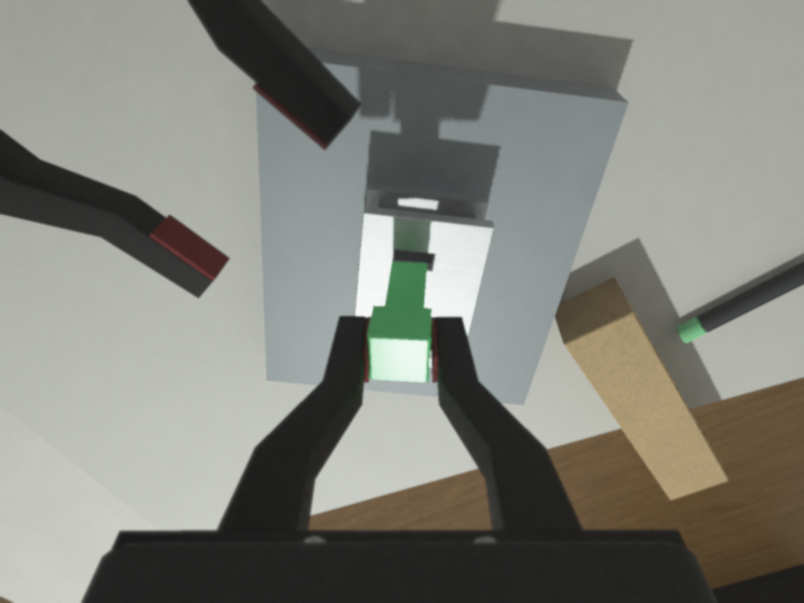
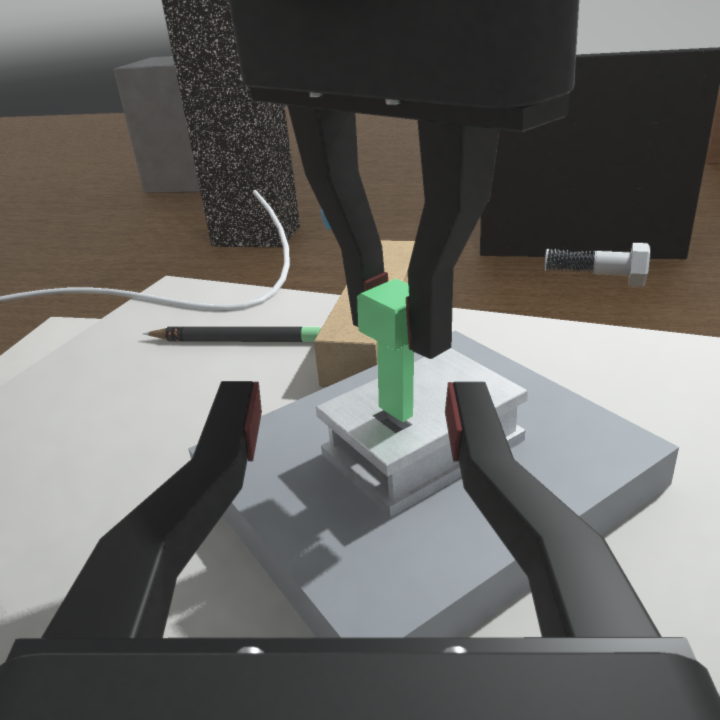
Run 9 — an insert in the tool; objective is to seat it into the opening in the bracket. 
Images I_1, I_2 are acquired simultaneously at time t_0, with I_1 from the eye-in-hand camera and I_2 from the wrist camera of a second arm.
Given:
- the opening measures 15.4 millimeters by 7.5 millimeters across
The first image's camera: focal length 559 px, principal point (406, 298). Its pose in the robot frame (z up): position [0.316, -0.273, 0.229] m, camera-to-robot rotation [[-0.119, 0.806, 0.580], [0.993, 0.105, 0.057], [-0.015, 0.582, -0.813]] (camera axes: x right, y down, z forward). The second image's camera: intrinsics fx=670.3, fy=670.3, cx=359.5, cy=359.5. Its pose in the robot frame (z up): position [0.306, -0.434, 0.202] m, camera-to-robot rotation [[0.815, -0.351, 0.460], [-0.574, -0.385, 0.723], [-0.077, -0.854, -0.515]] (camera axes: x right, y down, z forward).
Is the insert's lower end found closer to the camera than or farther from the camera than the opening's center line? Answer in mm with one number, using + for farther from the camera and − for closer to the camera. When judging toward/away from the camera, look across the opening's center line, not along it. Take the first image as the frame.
1.2
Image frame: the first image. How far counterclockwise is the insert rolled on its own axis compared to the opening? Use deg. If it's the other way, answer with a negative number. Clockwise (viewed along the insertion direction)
6
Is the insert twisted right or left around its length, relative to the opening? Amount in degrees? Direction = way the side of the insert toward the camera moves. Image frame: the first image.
6 deg left
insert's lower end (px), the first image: (409, 268)
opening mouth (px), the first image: (413, 260)
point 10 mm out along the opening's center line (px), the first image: (413, 274)
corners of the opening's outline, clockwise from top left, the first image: (394, 249), (434, 254), (431, 270), (392, 266)
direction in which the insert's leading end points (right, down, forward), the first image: [0.07, -0.59, 0.80]
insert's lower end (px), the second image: (395, 411)
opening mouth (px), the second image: (391, 419)
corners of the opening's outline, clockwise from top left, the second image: (372, 414), (386, 407), (410, 424), (395, 432)
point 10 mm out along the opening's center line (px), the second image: (389, 398)
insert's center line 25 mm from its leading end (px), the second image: (395, 357)
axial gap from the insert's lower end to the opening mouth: 4.0 mm
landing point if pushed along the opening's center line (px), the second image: (396, 419)
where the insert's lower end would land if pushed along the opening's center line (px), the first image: (409, 263)
